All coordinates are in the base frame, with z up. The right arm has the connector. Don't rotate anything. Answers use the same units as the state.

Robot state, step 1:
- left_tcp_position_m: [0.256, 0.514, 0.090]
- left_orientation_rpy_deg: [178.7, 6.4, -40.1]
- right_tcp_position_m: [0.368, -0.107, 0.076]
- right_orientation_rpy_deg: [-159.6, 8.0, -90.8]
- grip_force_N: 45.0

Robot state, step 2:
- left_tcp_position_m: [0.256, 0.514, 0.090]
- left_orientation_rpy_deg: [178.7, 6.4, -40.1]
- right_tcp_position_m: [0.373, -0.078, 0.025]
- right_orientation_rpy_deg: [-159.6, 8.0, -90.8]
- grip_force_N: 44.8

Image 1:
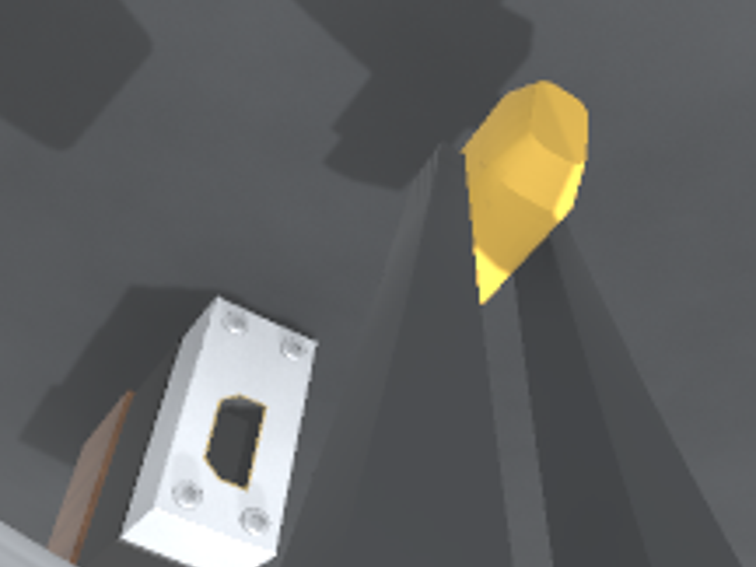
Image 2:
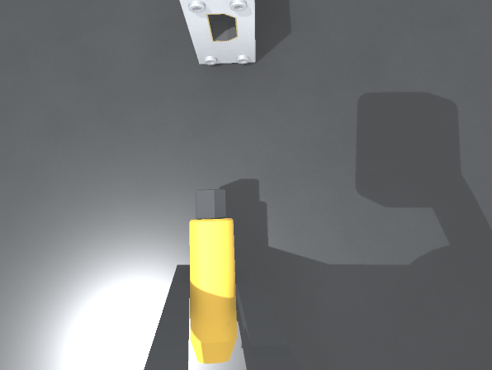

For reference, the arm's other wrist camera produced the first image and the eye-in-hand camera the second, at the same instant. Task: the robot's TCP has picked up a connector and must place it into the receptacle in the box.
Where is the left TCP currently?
[0.256, 0.514, 0.090]

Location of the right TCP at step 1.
[0.368, -0.107, 0.076]

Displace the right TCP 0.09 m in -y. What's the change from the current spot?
[0.000, -0.090, 0.000]
